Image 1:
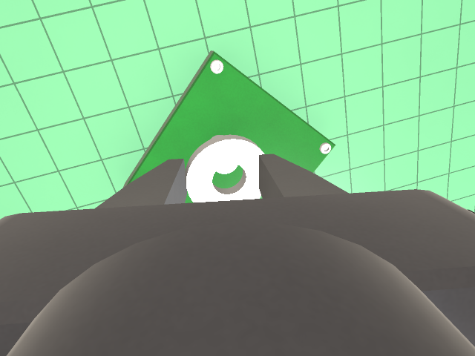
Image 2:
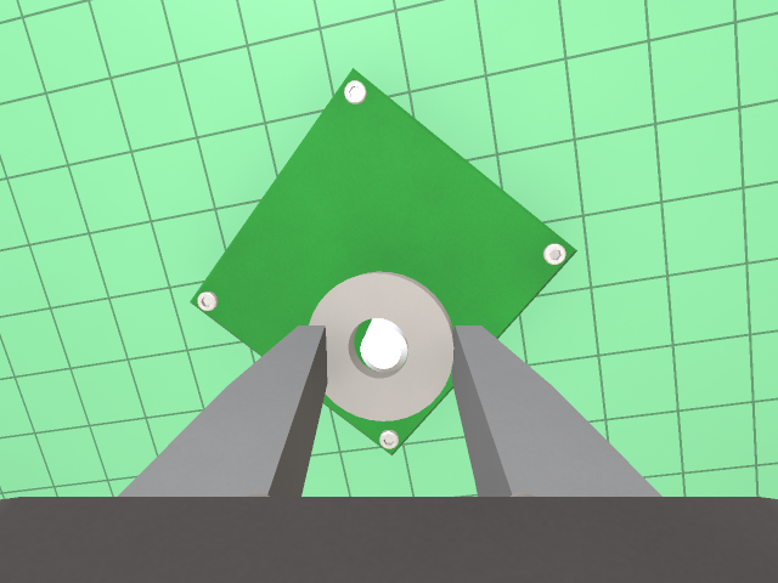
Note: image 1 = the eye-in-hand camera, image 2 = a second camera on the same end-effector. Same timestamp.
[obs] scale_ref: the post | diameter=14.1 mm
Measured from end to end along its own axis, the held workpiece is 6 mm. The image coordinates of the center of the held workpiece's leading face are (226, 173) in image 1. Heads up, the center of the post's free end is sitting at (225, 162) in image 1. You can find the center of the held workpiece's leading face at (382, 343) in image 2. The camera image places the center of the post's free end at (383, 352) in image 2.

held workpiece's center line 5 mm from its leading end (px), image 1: (229, 178)
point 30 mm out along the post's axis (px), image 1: (235, 187)
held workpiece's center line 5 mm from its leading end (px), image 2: (378, 347)
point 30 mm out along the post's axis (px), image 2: (369, 397)
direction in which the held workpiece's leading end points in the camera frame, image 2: [0.20, -0.11, 0.97]
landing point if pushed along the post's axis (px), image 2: (384, 338)
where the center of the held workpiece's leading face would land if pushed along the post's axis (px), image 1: (225, 170)

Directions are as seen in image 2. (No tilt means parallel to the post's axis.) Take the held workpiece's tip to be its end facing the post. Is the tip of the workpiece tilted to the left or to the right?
The tip is tilted to the right.

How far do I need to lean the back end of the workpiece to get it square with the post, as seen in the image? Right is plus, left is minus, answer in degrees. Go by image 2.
7°

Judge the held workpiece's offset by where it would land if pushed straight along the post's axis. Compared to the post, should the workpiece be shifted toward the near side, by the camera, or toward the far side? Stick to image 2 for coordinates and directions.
Toward the far side, 4.2 mm.

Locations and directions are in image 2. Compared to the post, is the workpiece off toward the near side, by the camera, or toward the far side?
Toward the near side, 4.2 mm.

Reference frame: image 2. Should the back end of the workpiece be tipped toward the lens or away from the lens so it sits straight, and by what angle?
Away from the lens, 4°

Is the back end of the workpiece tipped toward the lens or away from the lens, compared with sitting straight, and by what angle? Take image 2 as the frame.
Toward the lens, 4°

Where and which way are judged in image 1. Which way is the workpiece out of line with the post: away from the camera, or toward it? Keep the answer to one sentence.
It is out of line away from the camera.

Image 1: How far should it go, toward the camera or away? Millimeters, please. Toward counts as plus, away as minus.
+4.1 mm
